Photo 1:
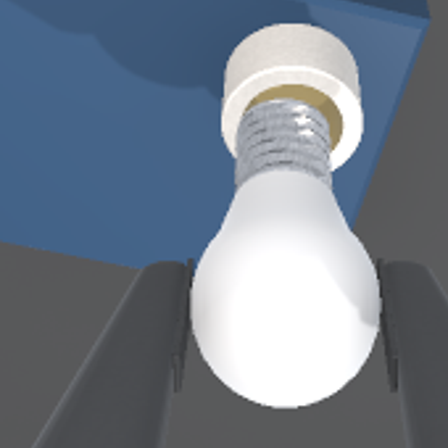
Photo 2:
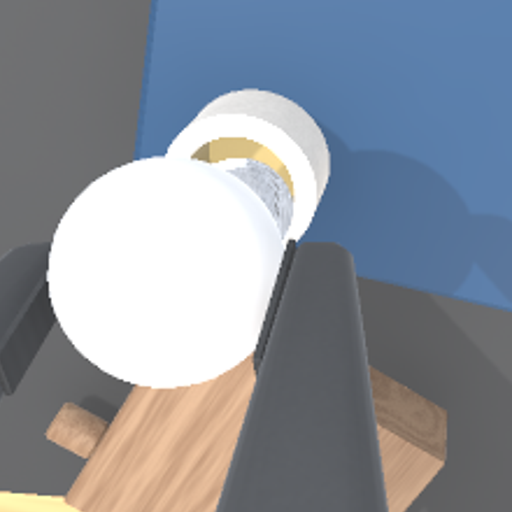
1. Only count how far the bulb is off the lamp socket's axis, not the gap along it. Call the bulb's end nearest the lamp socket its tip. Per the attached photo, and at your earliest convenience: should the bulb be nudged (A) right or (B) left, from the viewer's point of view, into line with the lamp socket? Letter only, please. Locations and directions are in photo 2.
B
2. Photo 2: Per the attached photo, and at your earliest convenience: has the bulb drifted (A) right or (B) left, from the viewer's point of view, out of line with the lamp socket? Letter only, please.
A
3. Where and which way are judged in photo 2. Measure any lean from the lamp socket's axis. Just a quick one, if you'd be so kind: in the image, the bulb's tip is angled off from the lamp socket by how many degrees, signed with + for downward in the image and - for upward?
+9.4°
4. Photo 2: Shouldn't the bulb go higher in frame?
Yes
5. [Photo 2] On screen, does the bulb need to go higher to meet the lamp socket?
Yes
